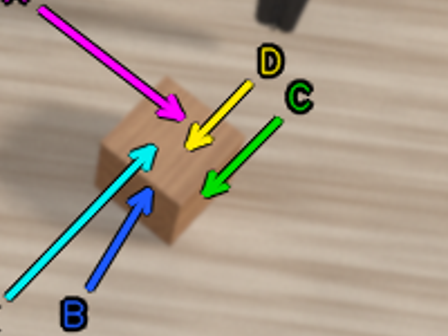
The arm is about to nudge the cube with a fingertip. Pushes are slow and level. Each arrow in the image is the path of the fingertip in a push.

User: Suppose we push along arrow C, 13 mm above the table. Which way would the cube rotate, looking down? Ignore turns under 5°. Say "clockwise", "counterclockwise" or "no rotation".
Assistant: clockwise
